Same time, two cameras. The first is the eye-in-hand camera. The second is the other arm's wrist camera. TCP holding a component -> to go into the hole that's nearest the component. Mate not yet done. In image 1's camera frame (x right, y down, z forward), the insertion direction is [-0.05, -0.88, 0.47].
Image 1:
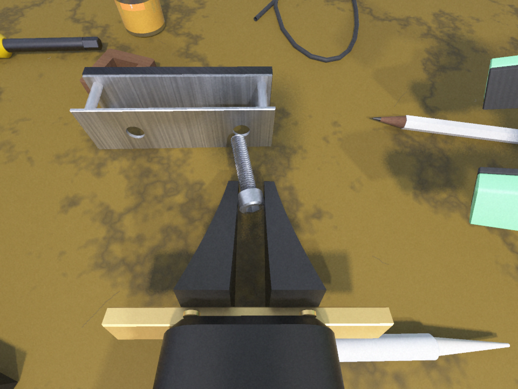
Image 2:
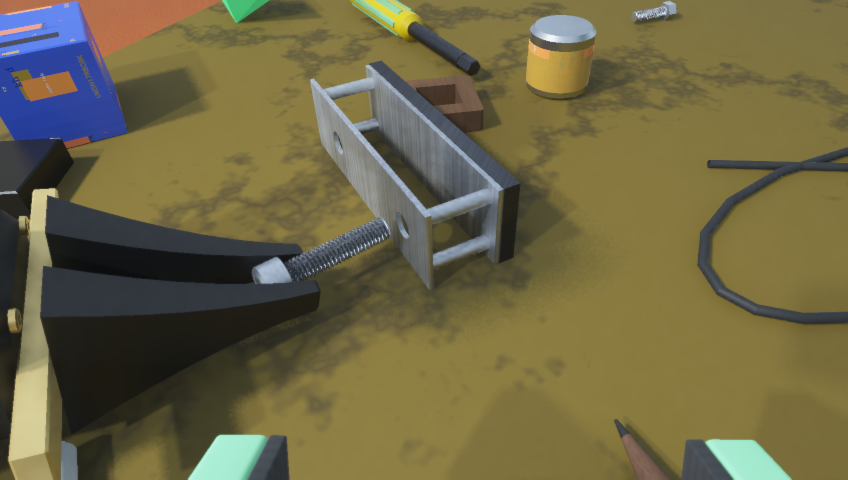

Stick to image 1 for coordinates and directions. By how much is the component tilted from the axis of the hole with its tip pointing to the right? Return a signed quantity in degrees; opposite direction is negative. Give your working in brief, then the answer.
Tip at (237, 139)
30 mm back along its center line: (247, 186)
If it were straight, that would be at (238, 187)
The difference has a component of 9.6 px to the right
At about 2.05 px/mm, that's 9.6 / 2.05 = 4.7 mm
Its rear end leans asin(4.7 / 30) = 9° that way, so its tip points to the left
Final answer: -9

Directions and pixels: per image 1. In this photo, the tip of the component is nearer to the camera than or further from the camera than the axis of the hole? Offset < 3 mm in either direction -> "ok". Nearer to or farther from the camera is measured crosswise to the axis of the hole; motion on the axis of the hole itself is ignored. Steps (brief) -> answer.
Image 1: tip at (237, 139), hole at (241, 131)
Image 2: tip at (384, 227), hole at (402, 225)
Let g be the gap along the axis, d the offset away from image 1's camera, and s the offset to the right in image 1
s ≈ -2.1 mm
In image 1 it looks 4.2 mm out along the axis: 0.75 g + 0.66 d + 0.01 s = 4.2
In image 2 it looks -1.3 mm across the axis (down is positive): 0.72 d + 0.69 s = -1.3
Solving: g = 5.4 mm, d = 0.2 mm
Final answer: ok
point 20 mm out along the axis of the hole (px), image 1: (242, 161)
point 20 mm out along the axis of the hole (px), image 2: (344, 246)
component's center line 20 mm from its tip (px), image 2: (329, 254)
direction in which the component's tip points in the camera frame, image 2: [0.80, -0.42, 0.44]
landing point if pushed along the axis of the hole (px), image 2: (399, 222)
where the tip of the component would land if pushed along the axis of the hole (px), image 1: (237, 131)
